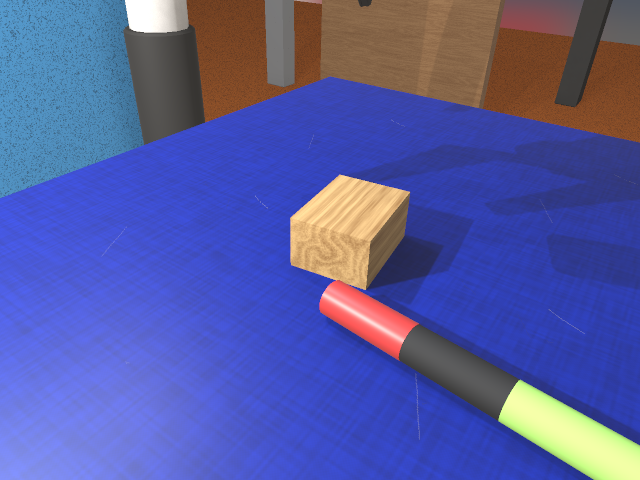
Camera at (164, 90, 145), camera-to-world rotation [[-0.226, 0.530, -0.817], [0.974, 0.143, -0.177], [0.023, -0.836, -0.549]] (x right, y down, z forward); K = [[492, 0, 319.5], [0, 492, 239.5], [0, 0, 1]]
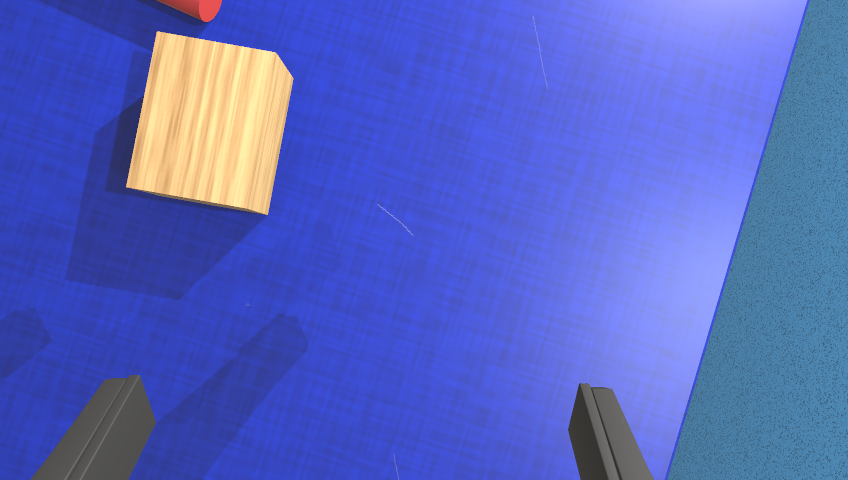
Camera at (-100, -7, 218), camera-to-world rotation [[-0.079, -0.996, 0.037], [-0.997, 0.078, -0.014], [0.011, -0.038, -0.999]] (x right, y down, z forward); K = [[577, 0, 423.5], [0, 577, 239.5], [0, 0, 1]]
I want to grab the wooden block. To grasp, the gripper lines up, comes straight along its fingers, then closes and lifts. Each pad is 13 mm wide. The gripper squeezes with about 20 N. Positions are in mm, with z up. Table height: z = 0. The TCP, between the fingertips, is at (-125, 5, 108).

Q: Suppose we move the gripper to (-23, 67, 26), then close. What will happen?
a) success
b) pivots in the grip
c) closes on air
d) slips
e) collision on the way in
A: a

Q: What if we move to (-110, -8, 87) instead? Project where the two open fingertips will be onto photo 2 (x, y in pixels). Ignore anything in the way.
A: (248, 303) and (601, 310)
